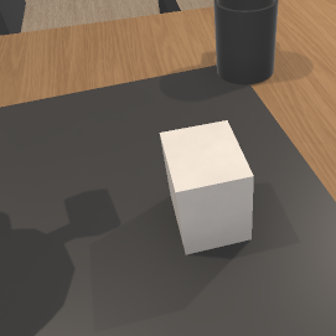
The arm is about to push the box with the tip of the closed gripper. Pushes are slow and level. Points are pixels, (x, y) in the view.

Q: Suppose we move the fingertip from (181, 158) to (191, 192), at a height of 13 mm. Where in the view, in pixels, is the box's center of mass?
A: (206, 187)

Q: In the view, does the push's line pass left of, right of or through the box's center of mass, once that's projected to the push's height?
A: Left of it

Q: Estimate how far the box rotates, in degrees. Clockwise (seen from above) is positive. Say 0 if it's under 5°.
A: -20
